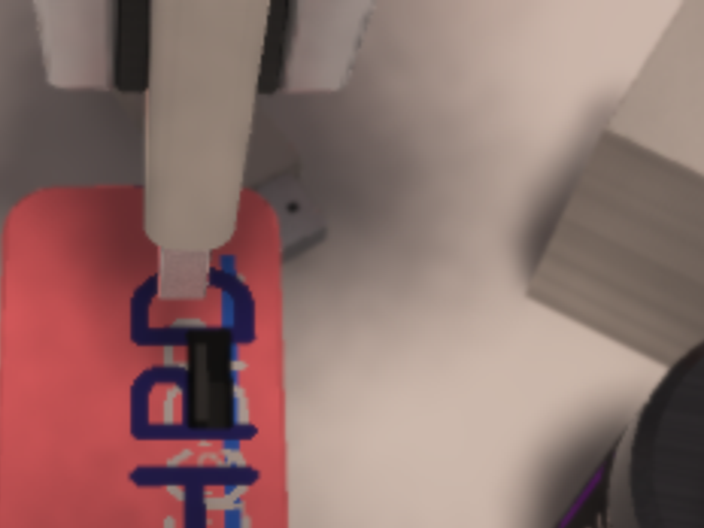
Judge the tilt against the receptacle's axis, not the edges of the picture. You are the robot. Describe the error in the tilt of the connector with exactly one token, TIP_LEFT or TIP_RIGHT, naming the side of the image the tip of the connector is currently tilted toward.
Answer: TIP_LEFT
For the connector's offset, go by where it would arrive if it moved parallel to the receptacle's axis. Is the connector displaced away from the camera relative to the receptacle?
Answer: No
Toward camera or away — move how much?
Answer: 1.6 mm away from the camera.
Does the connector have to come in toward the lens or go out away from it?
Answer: out
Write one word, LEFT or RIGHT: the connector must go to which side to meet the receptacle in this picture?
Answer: RIGHT
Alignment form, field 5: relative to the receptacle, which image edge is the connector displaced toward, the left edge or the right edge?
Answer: Left edge
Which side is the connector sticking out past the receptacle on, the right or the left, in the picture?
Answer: left
